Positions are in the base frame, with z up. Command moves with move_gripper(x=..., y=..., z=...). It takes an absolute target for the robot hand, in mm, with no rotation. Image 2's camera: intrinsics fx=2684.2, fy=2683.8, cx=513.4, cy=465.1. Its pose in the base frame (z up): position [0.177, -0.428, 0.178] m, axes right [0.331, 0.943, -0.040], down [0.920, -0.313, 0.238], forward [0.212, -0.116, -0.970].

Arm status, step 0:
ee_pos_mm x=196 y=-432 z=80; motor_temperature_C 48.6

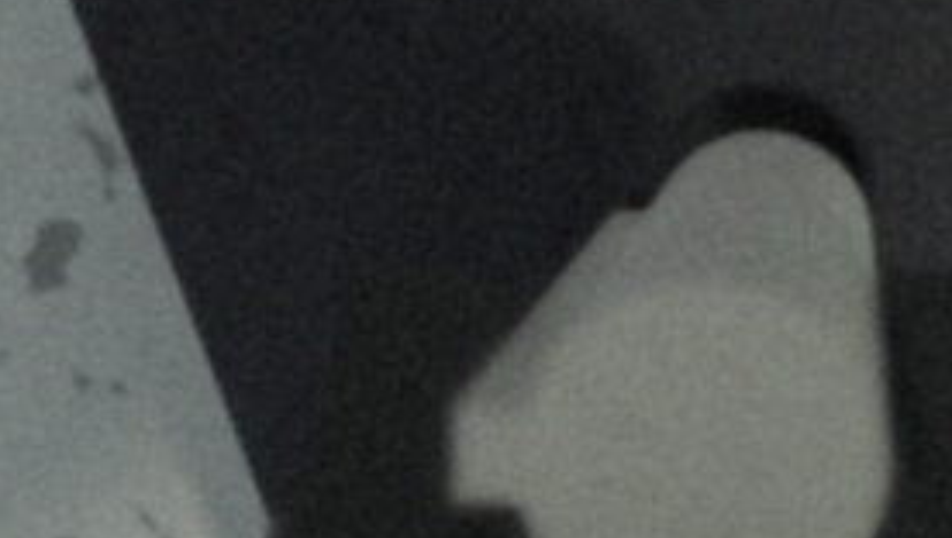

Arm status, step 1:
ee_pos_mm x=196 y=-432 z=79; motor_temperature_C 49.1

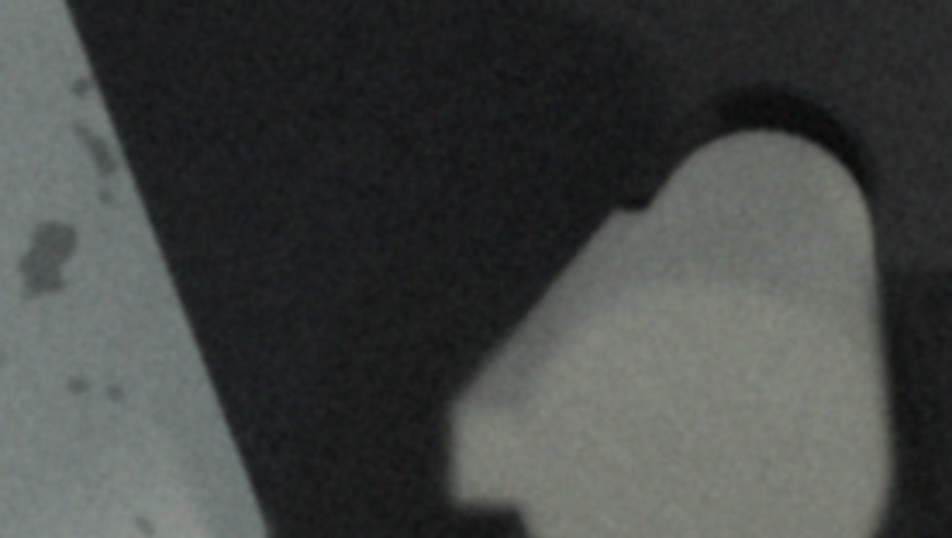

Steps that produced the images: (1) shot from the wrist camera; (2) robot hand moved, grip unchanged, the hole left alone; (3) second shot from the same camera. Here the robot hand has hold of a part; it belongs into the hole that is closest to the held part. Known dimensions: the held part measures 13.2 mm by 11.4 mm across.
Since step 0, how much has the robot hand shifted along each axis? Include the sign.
x=0 y=0 z=-1
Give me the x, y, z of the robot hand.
x=196 y=-432 z=79
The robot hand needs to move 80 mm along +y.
move_gripper(x=196, y=-352, z=79)
